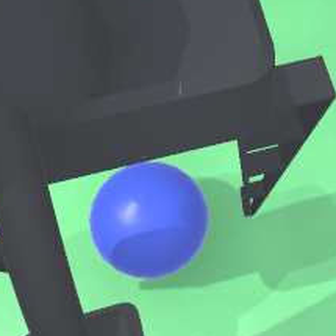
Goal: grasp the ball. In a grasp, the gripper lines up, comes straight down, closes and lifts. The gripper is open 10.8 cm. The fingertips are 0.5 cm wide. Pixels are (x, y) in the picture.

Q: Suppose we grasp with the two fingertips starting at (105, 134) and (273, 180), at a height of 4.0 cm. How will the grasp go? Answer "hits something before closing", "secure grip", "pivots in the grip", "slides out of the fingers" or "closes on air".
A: closes on air
